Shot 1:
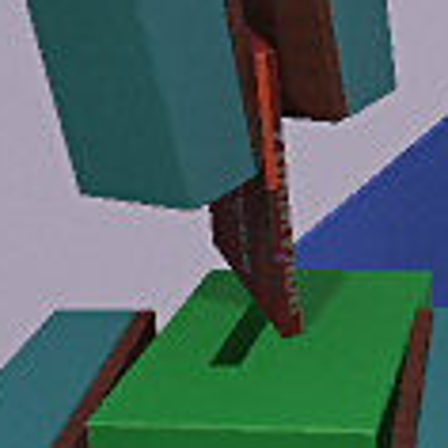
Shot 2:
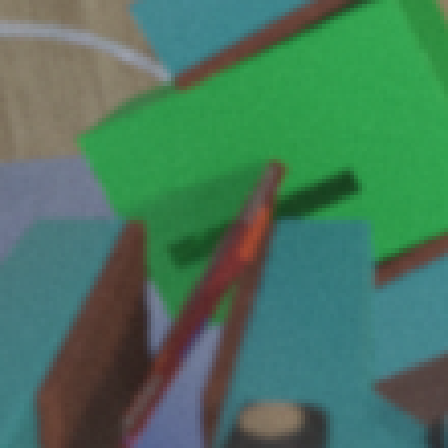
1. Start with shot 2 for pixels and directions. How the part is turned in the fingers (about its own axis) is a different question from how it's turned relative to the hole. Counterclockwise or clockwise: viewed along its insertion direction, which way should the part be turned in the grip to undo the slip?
It should be turned counterclockwise in the grip.

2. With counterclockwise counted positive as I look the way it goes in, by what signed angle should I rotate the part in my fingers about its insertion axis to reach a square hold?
32°

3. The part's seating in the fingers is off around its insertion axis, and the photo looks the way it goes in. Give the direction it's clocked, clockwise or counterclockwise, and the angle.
clockwise, 32°

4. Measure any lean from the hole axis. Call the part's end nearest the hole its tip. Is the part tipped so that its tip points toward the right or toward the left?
Its tip points toward the left.

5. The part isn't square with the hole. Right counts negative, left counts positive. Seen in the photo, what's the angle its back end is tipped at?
-9°

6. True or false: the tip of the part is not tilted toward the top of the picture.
True

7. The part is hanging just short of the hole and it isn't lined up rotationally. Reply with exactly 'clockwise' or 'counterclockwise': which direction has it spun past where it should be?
counterclockwise

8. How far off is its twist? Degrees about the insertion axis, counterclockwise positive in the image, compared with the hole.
+32

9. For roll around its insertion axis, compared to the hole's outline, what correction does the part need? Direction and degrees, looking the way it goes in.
Clockwise 32°

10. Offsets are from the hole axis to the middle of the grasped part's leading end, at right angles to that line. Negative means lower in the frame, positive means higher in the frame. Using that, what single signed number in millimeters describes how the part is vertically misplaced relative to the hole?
-3.0 mm

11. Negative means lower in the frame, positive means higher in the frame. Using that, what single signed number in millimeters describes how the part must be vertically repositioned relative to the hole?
+3.0 mm

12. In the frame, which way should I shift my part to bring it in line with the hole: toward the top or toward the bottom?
top

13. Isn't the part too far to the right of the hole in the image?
No

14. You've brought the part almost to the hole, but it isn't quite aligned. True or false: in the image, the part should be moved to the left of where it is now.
False

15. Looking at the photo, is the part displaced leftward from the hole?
Yes
